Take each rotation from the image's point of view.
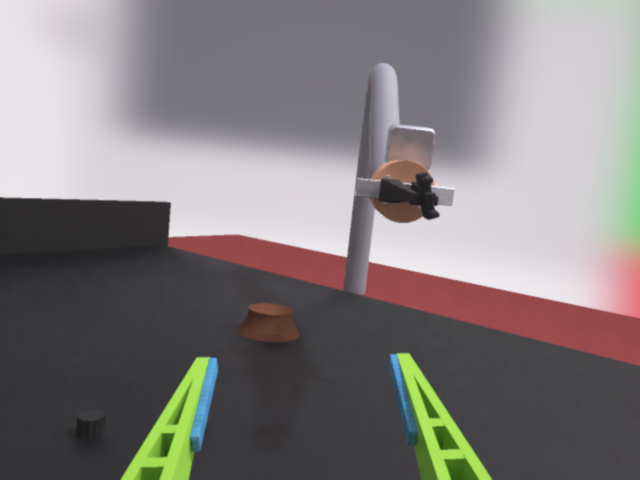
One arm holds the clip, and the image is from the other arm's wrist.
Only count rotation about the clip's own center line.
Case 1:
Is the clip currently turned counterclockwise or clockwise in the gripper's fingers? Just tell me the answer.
Counterclockwise
